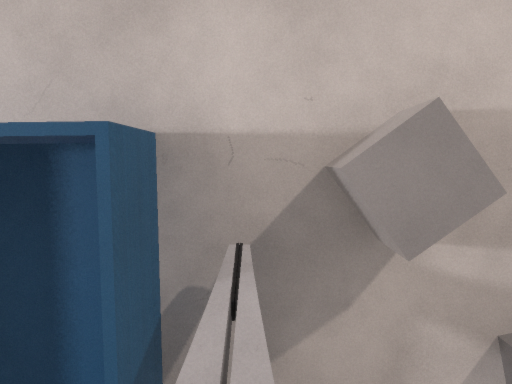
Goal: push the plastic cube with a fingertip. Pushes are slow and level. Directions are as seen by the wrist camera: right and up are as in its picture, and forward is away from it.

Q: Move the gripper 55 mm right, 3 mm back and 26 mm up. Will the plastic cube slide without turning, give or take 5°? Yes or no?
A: Yes

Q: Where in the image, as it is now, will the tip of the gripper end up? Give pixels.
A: (388, 184)

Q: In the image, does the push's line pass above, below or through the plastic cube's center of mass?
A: Through it

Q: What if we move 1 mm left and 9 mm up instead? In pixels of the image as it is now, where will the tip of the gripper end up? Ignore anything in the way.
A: (237, 228)

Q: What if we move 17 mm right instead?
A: (284, 252)
